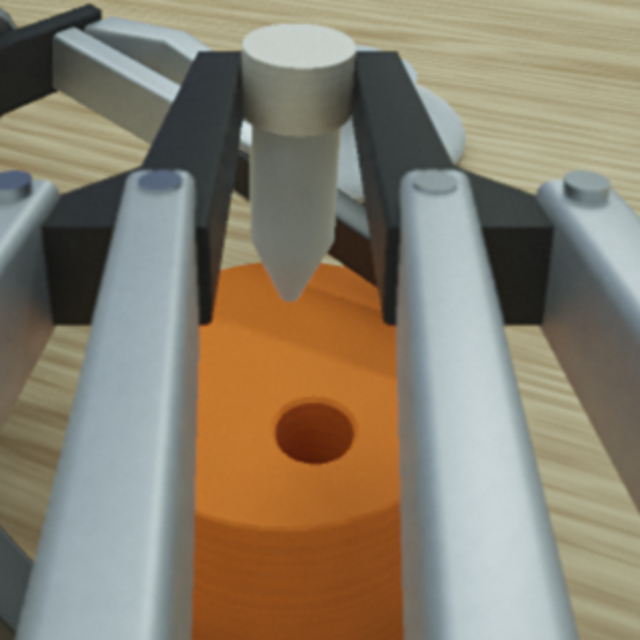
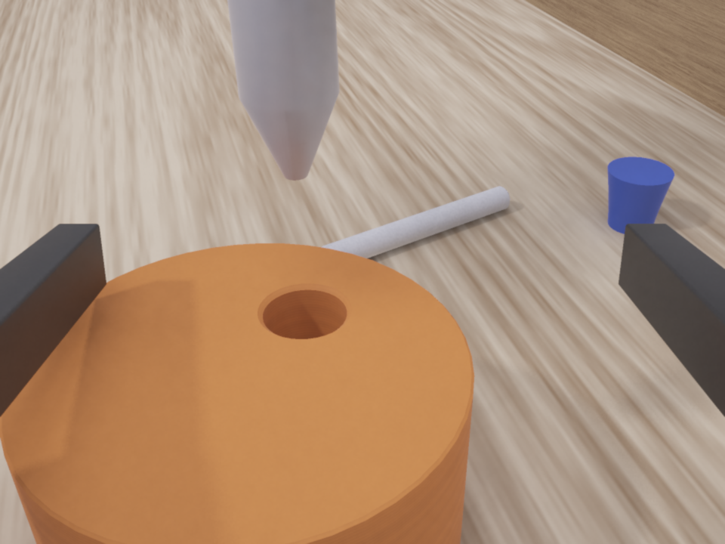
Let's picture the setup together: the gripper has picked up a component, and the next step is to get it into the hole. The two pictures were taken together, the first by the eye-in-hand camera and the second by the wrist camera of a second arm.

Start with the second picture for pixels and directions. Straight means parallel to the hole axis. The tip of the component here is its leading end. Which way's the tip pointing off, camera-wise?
Toward the camera.

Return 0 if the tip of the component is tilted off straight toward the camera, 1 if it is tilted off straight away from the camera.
0

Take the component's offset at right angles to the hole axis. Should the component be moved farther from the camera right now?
Yes

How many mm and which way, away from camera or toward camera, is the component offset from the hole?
5 mm toward the camera.

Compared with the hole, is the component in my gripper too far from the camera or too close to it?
It's too close to the camera.
